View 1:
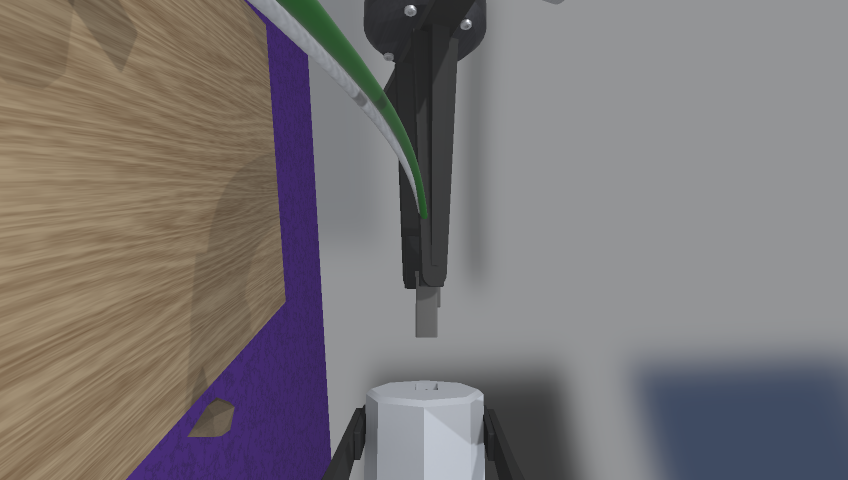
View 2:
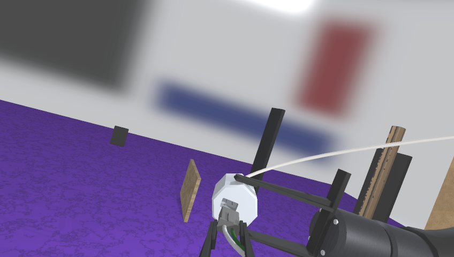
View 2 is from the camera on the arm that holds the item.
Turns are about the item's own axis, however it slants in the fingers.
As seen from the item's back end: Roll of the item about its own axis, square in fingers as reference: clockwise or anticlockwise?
Clockwise

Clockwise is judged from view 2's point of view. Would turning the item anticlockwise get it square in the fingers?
Yes

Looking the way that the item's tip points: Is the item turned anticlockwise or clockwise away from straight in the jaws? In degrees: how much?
Clockwise, 20°
